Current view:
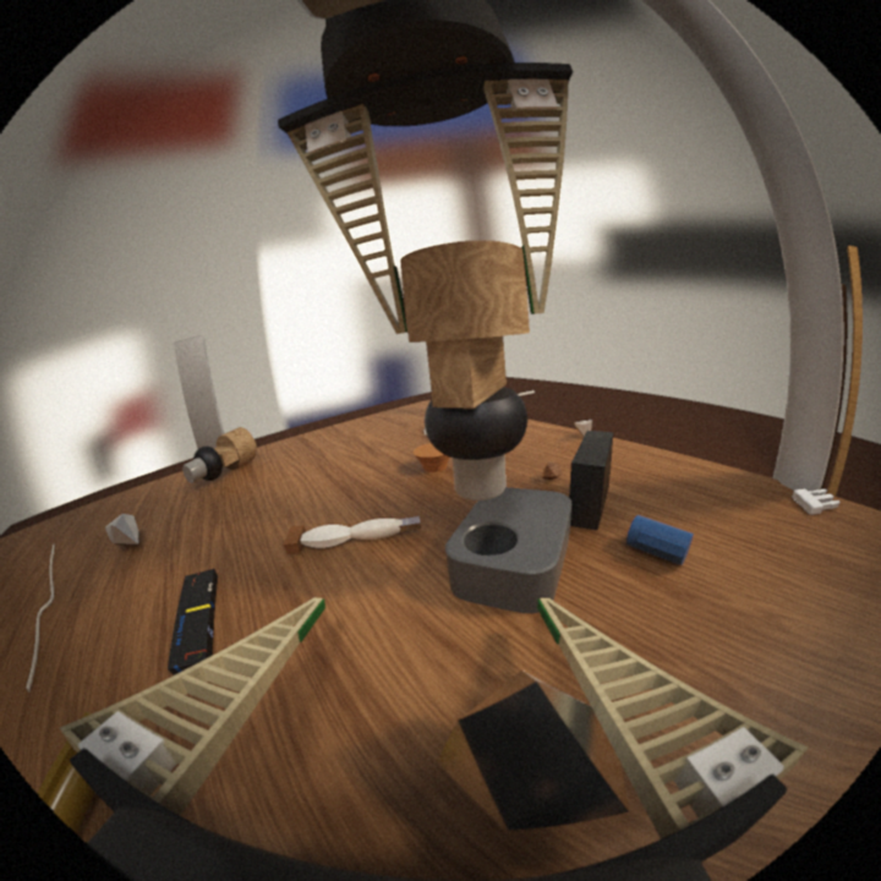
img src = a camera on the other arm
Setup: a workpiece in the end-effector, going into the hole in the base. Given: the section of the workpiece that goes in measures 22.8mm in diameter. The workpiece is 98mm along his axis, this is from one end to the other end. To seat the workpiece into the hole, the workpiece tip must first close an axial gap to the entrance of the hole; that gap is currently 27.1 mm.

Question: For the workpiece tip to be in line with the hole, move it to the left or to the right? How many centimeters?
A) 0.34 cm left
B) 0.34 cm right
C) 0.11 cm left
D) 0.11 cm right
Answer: B
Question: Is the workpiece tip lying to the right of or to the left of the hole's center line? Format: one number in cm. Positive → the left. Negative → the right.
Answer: 0.34
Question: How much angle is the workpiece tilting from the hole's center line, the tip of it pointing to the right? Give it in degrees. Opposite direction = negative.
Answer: -1
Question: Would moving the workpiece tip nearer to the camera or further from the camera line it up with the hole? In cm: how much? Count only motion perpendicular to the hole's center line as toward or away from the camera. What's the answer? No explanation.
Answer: Nearer, 0.05 cm
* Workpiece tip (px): (480,488)
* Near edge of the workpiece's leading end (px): (480,500)
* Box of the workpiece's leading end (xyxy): [456, 477, 504, 500]
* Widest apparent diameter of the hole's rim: 54 px
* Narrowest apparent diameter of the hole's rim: 31 px
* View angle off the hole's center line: 54°
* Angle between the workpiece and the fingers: 5°
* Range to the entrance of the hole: 16.3 cm
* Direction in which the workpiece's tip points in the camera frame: [0.10, 0.94, 0.33]
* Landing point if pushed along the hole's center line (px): (483,537)
